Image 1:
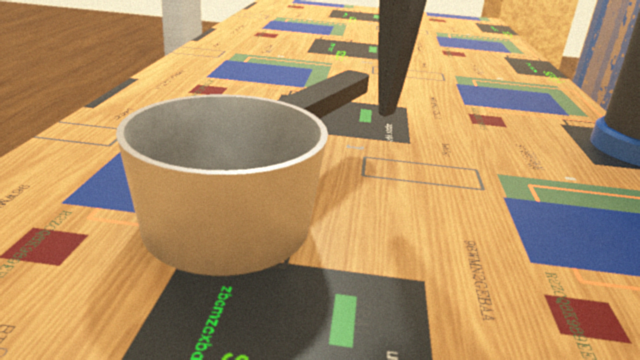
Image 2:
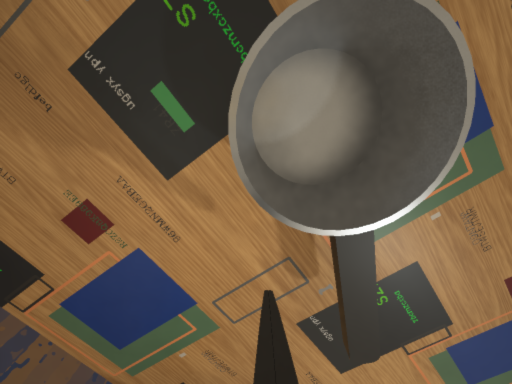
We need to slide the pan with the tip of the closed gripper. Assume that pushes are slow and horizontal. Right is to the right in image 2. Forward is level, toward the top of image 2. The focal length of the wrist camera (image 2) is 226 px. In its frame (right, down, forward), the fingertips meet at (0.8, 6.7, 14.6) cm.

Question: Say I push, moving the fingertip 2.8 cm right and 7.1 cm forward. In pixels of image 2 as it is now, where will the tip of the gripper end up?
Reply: (321, 192)

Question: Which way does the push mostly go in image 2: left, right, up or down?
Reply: up

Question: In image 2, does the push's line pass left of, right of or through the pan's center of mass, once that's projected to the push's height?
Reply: Through it

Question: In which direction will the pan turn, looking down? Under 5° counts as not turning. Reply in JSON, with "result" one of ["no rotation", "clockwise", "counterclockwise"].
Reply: {"result": "no rotation"}

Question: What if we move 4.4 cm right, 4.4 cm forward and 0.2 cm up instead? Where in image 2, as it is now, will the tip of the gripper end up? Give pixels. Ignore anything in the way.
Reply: (345, 237)

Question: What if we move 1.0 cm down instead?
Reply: (267, 283)

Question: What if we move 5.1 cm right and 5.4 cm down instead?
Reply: (322, 247)

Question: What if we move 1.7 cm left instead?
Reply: (241, 295)
